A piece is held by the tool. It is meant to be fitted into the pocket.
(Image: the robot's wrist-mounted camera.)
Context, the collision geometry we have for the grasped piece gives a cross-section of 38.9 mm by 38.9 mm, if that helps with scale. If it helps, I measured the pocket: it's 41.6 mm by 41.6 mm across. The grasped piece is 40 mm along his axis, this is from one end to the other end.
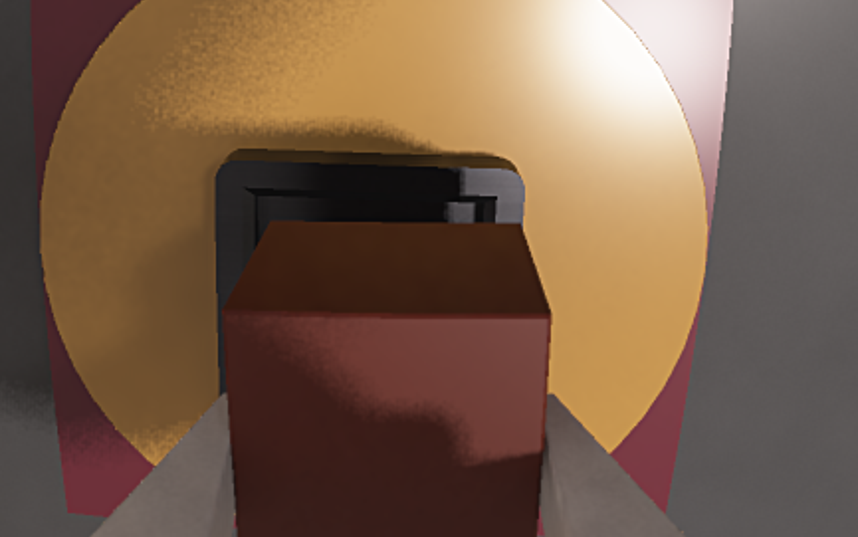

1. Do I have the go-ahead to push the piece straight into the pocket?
Not yet. Tilt the piece's rear end 2 degrees right, pivoting on its leading end. Move the piece 5.1 mm left and 5.2 mm away from the camera. Then slide it straight in.
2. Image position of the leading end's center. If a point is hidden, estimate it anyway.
[395, 337]
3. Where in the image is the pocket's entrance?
[366, 310]
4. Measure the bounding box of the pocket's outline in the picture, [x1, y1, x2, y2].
[253, 198, 485, 411]
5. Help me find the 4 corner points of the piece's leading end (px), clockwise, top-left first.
[274, 222], [517, 225], [508, 441], [282, 438]
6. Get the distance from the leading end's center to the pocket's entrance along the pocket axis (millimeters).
23.6 mm
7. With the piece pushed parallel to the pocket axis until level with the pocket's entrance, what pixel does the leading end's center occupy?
[394, 284]
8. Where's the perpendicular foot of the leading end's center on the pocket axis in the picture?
[363, 366]
